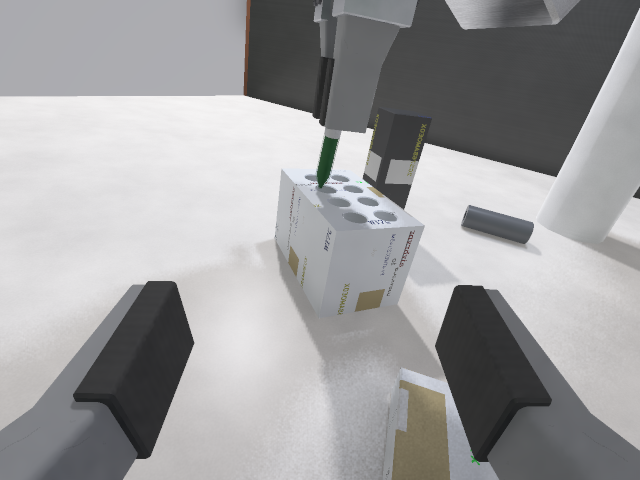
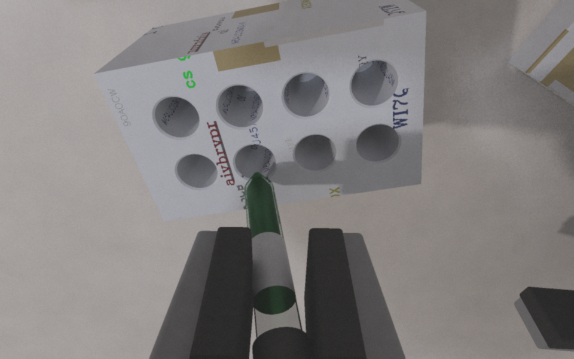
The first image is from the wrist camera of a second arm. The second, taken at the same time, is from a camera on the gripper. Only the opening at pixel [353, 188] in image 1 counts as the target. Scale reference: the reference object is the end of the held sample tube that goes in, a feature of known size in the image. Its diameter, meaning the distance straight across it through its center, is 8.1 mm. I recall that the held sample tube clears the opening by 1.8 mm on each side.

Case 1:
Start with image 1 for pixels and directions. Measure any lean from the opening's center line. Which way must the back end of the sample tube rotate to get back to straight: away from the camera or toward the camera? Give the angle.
Away from the camera, 7°
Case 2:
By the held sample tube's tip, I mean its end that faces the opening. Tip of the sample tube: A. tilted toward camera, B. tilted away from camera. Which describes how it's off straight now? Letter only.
B
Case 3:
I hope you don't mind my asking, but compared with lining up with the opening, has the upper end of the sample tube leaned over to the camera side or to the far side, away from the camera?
Camera side
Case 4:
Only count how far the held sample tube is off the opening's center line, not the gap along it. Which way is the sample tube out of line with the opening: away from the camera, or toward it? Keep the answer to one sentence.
It is out of line toward the camera.
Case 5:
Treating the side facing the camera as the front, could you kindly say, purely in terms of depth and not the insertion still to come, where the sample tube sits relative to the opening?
In front of it
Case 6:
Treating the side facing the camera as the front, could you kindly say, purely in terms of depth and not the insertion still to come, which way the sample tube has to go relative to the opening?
Toward the back
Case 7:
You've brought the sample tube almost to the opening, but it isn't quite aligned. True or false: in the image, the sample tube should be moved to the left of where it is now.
False
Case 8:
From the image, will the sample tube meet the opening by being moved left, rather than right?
No
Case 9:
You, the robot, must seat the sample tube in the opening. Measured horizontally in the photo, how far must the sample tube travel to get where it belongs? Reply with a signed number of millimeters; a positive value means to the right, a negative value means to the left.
+18.3 mm
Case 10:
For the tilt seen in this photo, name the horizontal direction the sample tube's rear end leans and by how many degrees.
Right, 4°
